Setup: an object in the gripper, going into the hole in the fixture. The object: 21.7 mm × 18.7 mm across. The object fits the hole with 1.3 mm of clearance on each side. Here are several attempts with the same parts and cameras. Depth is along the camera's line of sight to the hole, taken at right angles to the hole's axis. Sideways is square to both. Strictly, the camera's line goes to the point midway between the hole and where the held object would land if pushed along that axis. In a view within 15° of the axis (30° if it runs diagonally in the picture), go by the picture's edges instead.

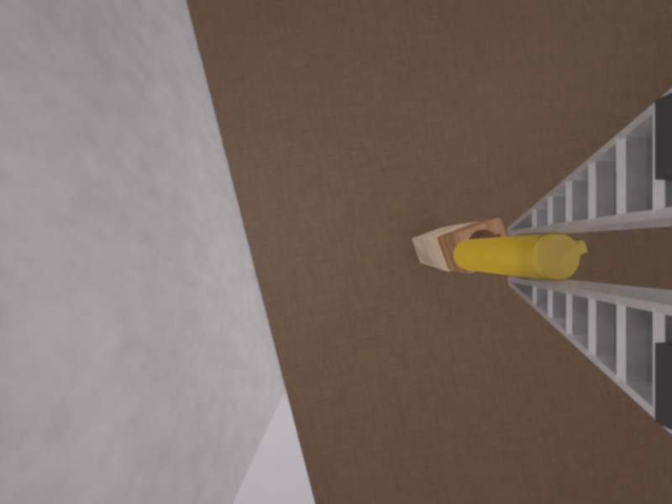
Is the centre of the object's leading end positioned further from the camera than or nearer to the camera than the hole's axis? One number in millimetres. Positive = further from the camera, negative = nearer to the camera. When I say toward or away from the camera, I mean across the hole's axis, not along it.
-17
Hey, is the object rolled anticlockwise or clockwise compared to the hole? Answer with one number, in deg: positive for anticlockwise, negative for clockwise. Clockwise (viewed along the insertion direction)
-1
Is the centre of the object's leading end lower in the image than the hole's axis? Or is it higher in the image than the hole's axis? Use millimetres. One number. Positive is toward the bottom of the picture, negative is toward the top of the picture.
6
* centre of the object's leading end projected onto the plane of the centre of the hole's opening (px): (459, 254)

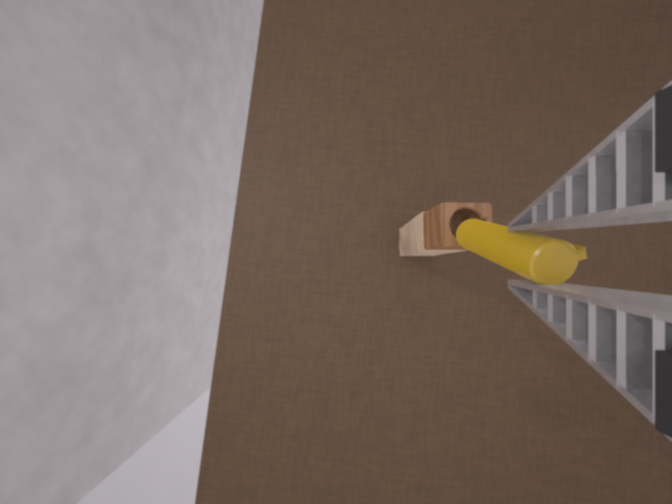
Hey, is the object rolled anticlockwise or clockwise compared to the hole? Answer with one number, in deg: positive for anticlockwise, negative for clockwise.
21
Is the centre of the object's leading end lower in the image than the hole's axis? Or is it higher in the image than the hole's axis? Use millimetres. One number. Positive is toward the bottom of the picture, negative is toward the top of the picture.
6
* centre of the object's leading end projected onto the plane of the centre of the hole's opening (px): (467, 234)

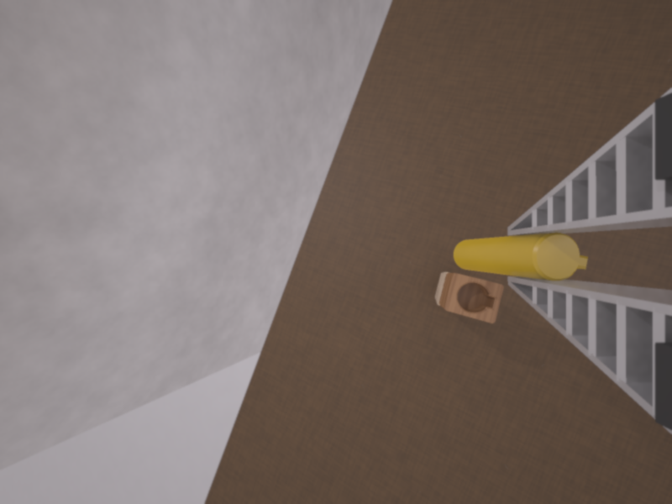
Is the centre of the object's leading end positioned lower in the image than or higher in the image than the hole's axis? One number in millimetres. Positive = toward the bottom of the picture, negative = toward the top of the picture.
-29
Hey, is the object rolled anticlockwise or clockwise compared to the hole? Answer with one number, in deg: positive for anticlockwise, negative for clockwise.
3
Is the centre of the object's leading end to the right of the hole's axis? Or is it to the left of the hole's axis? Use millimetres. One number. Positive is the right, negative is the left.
-10
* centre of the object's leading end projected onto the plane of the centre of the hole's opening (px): (457, 256)

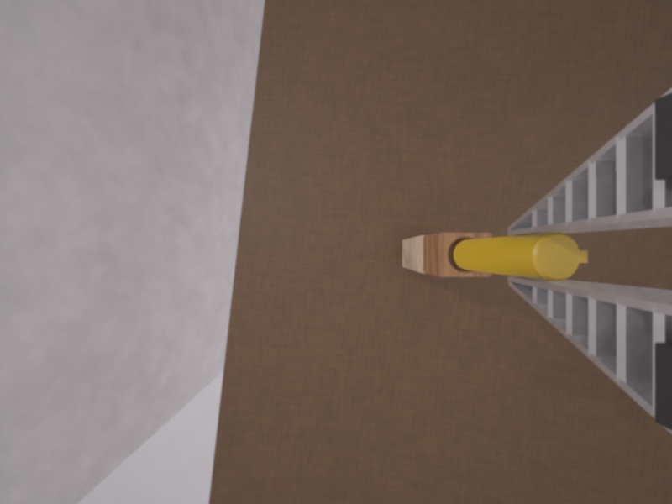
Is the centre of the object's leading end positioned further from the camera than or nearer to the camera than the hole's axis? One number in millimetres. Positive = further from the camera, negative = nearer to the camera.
0
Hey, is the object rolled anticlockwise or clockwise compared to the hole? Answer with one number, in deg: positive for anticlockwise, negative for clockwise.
0
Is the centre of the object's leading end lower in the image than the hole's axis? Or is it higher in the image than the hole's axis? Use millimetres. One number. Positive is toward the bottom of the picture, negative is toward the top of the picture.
0
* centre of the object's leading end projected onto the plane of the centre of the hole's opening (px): (465, 254)

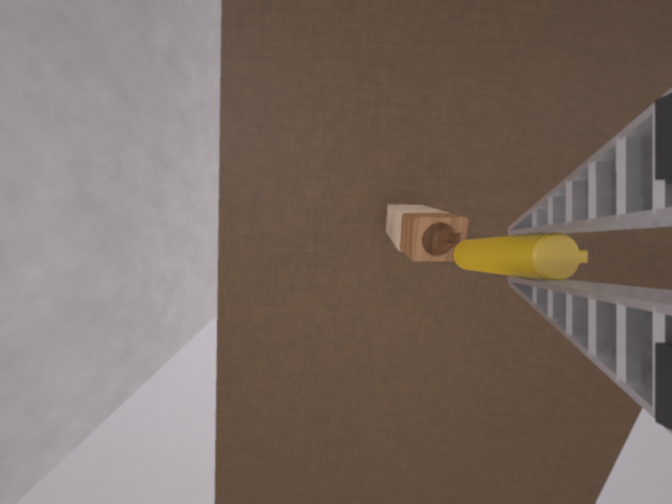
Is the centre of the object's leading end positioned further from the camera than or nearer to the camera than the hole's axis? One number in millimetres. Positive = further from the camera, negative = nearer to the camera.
19
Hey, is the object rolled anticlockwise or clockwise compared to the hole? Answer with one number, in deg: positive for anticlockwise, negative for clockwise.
0
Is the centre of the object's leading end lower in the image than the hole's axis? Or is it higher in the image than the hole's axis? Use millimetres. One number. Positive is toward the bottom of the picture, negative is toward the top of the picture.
1
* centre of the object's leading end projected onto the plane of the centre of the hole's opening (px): (465, 253)

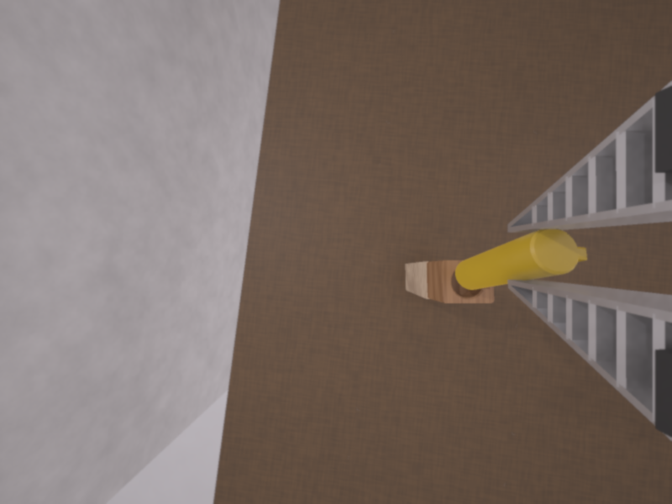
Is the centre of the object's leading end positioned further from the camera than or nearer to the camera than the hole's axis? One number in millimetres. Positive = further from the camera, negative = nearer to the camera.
-4
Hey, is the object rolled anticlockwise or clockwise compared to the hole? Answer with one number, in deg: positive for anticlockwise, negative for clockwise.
-7
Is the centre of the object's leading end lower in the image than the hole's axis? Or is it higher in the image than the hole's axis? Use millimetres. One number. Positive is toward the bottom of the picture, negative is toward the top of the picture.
-4
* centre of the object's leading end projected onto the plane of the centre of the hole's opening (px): (461, 274)

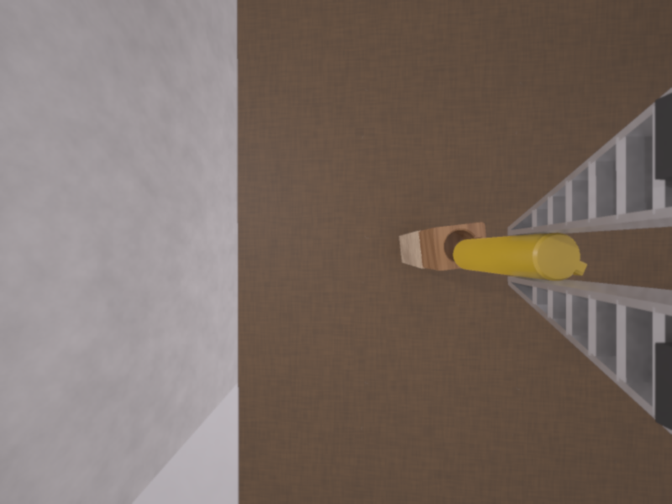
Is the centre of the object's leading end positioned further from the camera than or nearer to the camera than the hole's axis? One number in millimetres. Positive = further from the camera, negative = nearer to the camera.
1
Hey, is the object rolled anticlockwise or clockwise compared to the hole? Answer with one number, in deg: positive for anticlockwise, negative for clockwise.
-31
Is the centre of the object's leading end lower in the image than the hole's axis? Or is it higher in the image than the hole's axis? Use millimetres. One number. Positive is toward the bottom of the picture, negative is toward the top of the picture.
5
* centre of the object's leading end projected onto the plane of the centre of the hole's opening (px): (462, 254)

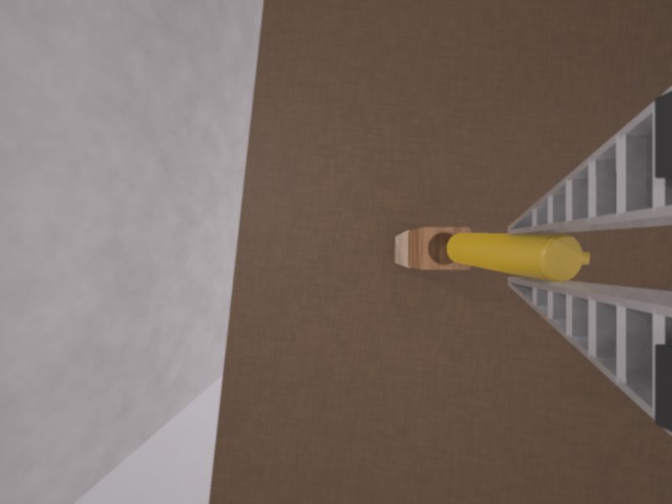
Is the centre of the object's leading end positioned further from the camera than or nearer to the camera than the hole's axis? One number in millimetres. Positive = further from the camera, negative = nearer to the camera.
6
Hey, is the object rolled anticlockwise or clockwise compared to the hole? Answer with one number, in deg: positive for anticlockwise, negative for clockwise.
0
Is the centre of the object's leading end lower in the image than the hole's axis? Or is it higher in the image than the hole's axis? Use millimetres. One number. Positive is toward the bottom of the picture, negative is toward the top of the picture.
0
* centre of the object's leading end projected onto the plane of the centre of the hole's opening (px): (453, 248)
